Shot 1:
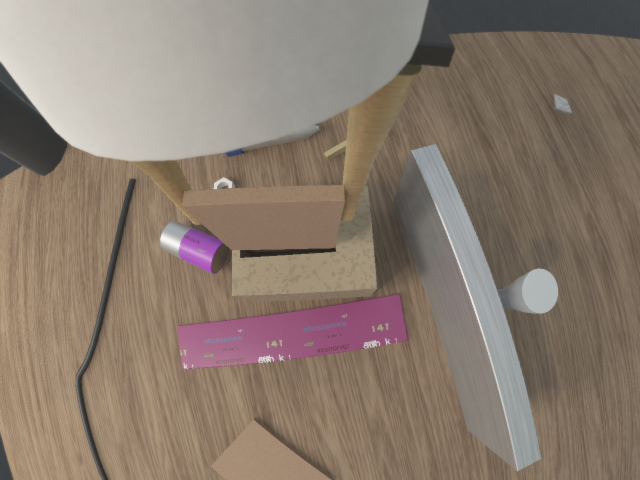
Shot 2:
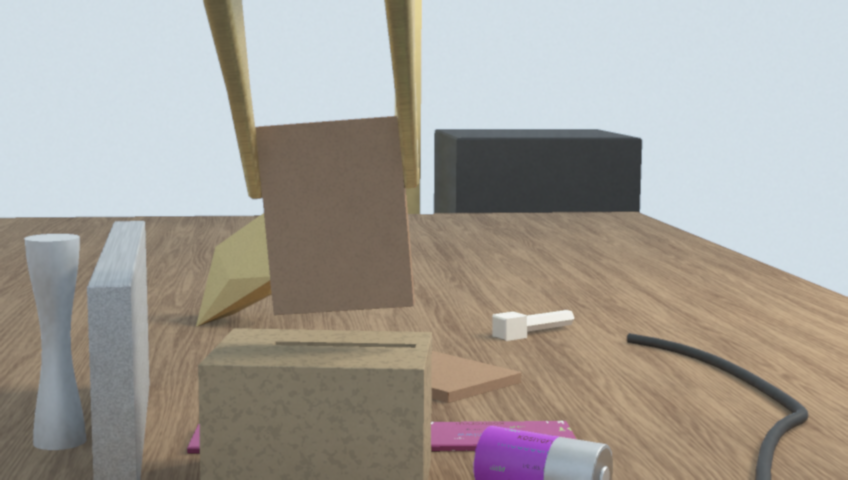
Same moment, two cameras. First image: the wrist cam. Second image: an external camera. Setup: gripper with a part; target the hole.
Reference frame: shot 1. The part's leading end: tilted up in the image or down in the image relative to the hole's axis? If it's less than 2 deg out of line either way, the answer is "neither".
neither

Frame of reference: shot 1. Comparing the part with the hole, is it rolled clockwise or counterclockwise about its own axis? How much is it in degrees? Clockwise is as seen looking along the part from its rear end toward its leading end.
1 deg clockwise

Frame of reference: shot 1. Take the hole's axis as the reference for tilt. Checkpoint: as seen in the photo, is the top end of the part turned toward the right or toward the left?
right

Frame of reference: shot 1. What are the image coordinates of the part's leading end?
(282, 244)

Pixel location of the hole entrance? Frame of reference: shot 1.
(286, 249)

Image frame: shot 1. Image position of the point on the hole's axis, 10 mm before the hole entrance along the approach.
(283, 245)

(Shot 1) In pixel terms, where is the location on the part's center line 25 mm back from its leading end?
(277, 232)

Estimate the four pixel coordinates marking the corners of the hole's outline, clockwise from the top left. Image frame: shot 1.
(239, 247), (335, 240), (335, 251), (239, 258)

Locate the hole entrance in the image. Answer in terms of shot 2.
(344, 344)

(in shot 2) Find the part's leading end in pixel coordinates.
(344, 309)

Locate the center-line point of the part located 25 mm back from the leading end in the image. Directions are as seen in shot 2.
(339, 249)

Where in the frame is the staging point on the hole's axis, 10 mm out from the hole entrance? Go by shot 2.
(344, 320)

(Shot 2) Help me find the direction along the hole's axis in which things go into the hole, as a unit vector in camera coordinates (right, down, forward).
[-0.01, 0.99, 0.14]

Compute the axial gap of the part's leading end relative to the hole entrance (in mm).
14.6

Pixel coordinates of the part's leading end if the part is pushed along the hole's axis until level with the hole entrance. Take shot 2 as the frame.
(344, 344)

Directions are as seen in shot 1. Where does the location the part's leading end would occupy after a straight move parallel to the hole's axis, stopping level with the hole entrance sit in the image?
(286, 249)

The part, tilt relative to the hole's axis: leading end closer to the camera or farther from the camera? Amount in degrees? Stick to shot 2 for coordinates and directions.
1 deg closer
